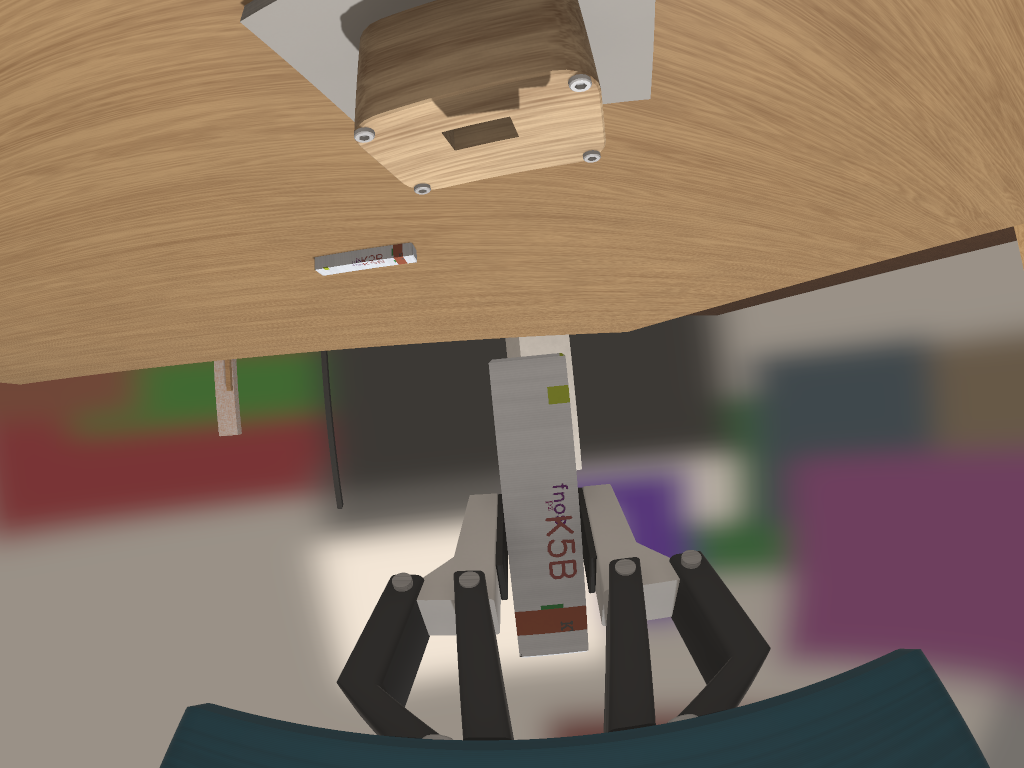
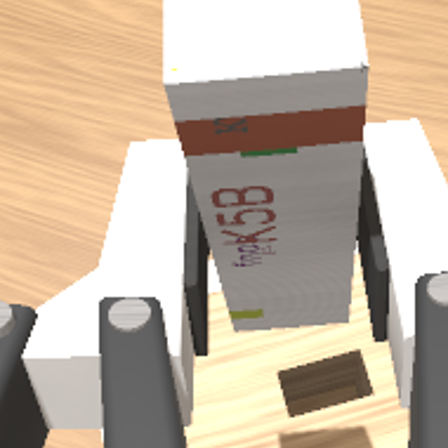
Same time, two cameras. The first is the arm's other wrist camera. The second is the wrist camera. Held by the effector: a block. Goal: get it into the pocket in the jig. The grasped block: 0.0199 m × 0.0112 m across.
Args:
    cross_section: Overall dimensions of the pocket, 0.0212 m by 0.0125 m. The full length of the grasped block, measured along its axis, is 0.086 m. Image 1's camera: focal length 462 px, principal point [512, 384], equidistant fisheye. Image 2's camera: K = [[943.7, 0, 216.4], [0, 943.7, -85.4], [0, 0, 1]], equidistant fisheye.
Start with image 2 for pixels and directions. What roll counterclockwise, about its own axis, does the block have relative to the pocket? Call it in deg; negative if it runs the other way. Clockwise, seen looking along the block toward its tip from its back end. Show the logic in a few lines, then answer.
Across its tip, its midline runs from [238, 303] to [340, 295]
Matched to the pocket, that would run from [239, 312] to [339, 286]
So it's rolled about 11° clockwise
Answer: -11

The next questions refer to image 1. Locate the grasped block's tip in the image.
[526, 357]

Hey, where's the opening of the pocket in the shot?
[481, 134]

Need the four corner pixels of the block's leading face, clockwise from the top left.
[491, 359], [561, 352], [559, 355], [494, 362]

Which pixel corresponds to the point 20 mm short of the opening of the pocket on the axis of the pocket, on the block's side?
[486, 190]

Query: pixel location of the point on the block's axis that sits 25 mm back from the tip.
[535, 450]

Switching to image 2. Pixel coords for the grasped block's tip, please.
[289, 299]

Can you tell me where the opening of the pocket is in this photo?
[325, 383]

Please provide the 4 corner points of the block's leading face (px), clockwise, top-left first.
[237, 279], [338, 270], [343, 319], [239, 328]

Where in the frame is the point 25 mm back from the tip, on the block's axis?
[284, 249]

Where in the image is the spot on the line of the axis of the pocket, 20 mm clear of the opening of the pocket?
[325, 363]

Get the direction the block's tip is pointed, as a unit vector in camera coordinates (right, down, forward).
[0.10, 0.66, 0.74]

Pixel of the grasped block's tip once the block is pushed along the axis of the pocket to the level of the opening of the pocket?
[298, 386]

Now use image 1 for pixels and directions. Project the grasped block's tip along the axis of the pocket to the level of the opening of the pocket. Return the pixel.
[502, 131]

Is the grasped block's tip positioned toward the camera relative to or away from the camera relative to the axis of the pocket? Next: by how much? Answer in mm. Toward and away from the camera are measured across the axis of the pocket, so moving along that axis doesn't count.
0.4 mm toward

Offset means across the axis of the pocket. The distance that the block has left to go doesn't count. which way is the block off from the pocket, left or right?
right

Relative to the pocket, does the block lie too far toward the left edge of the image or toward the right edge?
It lies too far toward the right edge.
